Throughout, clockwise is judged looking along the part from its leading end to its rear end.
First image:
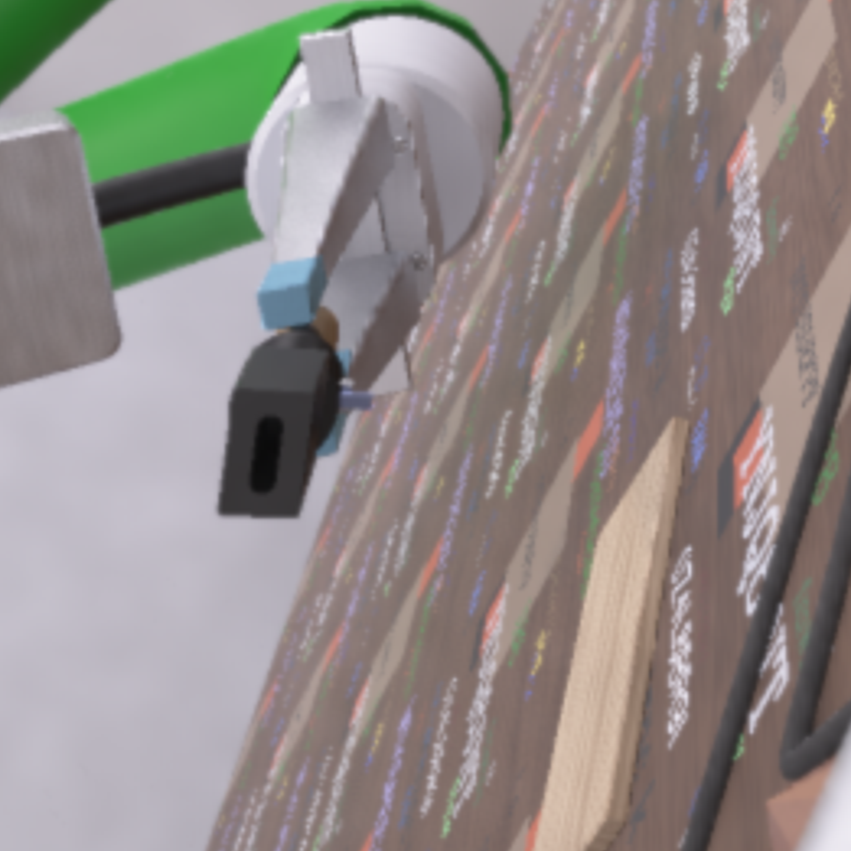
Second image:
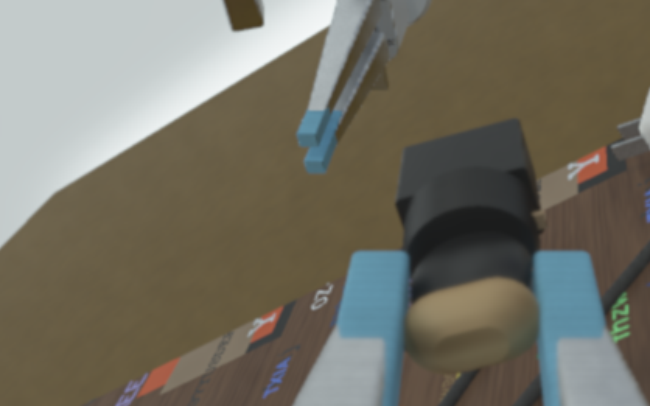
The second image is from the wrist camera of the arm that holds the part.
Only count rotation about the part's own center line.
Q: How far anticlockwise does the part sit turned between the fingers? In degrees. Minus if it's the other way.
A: -16

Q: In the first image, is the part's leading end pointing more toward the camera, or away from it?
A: toward
